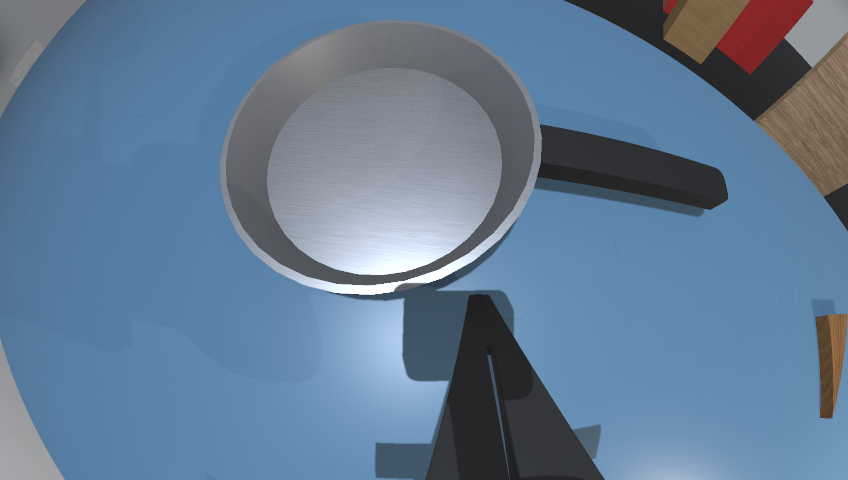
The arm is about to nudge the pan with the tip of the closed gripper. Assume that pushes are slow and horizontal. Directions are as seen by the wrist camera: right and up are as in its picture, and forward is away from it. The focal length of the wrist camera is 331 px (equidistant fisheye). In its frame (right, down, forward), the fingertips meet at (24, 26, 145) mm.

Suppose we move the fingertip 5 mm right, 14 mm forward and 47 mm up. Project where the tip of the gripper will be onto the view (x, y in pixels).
(484, 196)

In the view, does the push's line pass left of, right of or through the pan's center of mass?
Right of it

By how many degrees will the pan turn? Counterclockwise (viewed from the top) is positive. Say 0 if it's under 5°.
13
